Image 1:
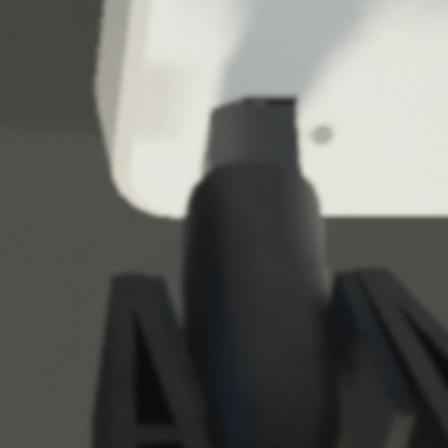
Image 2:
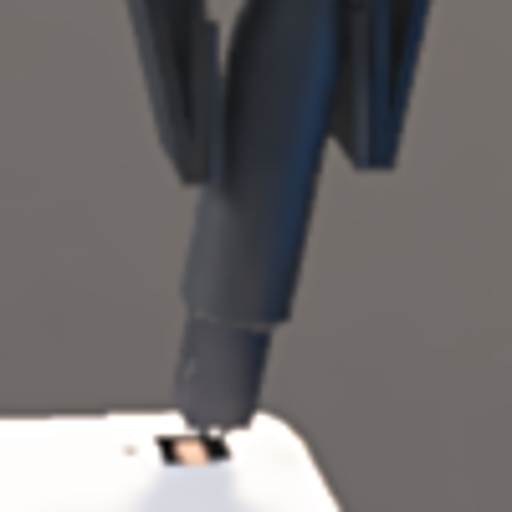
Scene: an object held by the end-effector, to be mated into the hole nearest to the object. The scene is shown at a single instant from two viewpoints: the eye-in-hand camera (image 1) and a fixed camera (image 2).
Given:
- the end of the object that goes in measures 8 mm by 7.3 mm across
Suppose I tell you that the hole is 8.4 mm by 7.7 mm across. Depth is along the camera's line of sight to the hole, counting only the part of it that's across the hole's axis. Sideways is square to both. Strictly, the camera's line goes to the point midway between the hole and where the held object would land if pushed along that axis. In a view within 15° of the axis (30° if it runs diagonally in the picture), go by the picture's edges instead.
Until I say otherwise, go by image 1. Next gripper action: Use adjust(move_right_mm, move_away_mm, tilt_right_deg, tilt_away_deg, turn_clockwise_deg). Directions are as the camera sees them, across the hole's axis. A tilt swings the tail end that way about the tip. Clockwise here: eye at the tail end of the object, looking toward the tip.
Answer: adjust(0.2, 2.8, 8, 4, -1)
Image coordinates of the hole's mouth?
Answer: (248, 135)
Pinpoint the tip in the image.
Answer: (247, 138)
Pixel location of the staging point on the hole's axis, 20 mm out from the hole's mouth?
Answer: (292, 268)
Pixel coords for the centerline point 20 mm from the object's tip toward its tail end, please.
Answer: (252, 271)
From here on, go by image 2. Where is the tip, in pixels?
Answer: (212, 418)
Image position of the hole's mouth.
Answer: (194, 448)
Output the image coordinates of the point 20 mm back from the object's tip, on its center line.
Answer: (249, 233)
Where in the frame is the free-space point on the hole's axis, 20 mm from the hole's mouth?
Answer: (199, 263)
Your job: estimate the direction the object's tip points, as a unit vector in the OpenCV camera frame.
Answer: [-0.18, 0.94, 0.28]
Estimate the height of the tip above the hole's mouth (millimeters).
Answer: 4.2
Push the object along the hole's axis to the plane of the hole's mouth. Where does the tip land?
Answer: (210, 457)
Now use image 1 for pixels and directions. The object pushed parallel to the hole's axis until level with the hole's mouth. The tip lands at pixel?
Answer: (238, 112)
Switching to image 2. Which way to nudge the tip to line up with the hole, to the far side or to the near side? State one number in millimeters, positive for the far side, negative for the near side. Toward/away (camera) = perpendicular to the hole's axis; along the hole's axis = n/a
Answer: 2.2
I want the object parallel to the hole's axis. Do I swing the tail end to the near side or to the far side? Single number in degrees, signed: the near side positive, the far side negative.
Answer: 1
